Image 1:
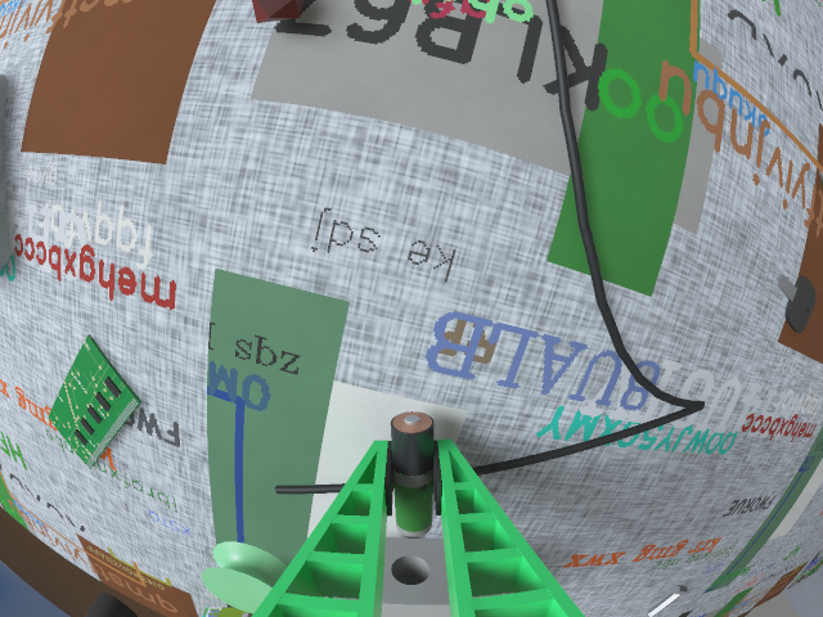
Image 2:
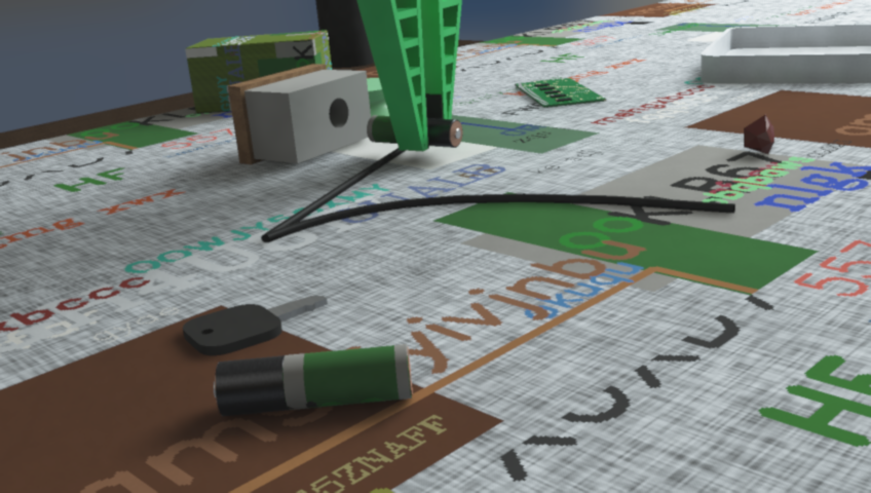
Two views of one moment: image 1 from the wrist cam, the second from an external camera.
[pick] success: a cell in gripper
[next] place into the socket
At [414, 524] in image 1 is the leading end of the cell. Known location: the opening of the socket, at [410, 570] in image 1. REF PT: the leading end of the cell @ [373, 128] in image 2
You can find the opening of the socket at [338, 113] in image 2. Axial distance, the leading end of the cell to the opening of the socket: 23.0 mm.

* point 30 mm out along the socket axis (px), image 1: [416, 526]
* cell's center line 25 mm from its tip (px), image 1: [413, 479]
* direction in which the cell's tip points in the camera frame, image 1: [0.02, 0.97, 0.25]
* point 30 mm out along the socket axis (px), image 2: [382, 116]
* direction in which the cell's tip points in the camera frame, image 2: [-0.87, -0.11, 0.49]
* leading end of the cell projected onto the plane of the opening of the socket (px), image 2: [340, 126]
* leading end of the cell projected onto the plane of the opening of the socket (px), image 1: [410, 557]
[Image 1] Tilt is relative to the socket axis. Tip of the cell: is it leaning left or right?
Right.
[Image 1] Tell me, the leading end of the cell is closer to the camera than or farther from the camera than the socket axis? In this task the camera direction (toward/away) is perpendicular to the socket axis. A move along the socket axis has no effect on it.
farther
